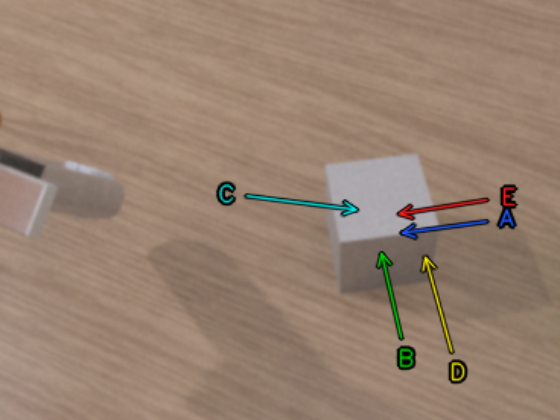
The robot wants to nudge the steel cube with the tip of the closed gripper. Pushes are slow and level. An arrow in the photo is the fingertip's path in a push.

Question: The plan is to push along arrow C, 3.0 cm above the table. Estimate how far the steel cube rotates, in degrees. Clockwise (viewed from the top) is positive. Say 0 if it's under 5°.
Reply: 0
